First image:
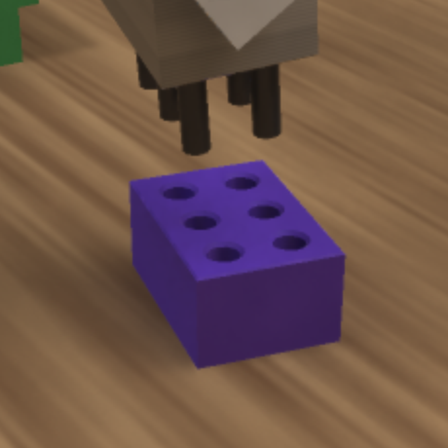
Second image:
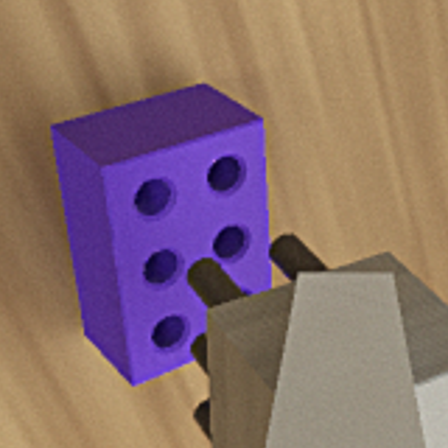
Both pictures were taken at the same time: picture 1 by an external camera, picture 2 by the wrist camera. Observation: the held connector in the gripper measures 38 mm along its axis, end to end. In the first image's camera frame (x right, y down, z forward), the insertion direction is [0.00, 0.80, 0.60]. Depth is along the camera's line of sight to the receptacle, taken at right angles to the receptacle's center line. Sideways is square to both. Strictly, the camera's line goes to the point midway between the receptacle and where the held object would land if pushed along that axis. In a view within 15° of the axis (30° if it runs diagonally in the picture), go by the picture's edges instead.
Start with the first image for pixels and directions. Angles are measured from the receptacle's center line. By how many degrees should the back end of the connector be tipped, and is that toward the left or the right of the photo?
4°, toward the right.
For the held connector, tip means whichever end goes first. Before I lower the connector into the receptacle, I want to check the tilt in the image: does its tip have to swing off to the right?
No
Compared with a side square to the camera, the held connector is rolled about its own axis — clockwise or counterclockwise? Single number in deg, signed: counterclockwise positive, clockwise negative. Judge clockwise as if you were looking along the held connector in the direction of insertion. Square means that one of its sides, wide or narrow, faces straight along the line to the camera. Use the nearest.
17
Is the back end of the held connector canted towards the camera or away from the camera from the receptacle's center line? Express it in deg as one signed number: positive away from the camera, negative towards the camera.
-5
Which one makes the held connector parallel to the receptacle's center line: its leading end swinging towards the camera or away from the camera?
Towards
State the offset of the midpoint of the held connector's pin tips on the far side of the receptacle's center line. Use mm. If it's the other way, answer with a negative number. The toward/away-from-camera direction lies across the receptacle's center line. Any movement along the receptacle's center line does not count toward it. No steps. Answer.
-2
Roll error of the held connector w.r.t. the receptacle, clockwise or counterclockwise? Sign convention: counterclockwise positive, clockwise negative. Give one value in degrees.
-1
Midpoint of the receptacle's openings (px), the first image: (232,214)
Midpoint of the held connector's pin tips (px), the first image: (207,106)
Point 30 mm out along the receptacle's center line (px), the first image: (233,50)
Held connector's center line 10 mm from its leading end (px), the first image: (203,51)
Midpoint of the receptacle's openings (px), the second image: (197,256)
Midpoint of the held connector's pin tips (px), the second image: (245,331)
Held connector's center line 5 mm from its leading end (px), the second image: (262,352)
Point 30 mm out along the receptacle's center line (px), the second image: (310,350)
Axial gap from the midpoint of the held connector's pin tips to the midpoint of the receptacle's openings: 21 mm
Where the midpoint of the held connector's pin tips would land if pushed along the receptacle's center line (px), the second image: (171,267)
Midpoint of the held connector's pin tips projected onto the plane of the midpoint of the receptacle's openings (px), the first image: (208,219)
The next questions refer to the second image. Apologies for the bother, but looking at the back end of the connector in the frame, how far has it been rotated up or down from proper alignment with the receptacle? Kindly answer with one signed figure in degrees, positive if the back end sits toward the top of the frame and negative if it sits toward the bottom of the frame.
-6°
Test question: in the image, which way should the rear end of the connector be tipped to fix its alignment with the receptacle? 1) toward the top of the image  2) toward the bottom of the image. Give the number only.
1
